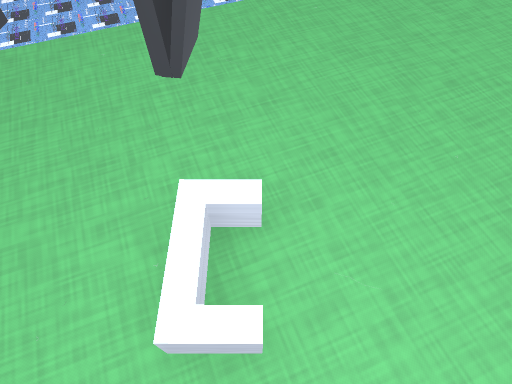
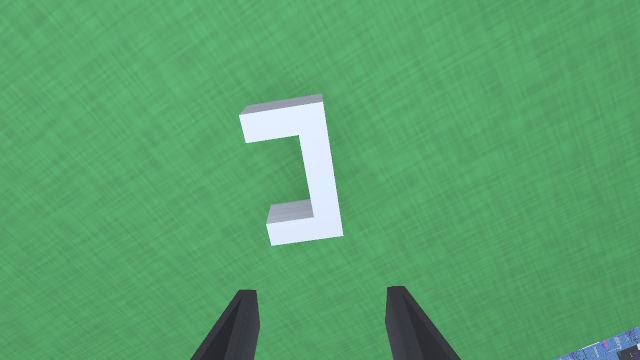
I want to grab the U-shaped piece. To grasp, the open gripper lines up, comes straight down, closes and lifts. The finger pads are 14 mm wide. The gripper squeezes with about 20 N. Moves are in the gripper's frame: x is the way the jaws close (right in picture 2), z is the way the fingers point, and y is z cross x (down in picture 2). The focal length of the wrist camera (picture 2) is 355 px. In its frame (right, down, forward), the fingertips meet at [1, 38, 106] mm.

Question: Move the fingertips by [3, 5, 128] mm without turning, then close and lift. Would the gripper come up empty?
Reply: No.

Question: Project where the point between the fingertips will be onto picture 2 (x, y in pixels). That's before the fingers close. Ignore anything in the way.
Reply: [323, 167]

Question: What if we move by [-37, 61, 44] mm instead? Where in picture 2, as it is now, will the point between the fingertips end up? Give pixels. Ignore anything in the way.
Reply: [244, 341]

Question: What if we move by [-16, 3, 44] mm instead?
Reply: [283, 237]

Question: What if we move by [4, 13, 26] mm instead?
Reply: [332, 283]

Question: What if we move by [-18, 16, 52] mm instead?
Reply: [280, 253]
